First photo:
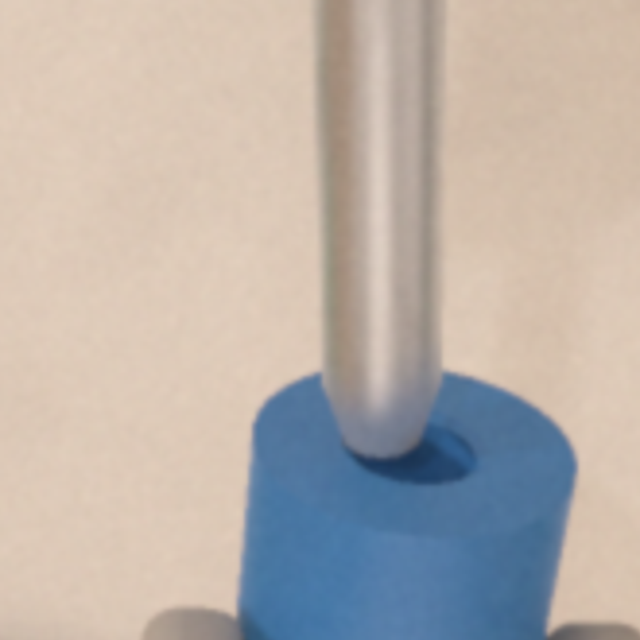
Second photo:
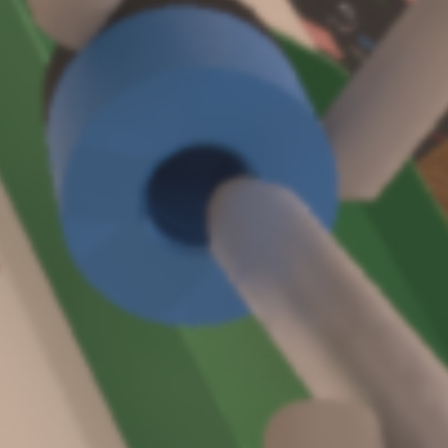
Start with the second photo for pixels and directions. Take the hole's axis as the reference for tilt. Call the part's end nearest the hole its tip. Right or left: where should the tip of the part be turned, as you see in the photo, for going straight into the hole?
right
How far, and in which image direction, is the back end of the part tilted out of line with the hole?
9° to the right
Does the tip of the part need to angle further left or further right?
Further right
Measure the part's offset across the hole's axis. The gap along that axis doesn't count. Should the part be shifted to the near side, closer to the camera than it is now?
Yes
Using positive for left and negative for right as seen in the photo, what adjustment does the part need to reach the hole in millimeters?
+3 mm
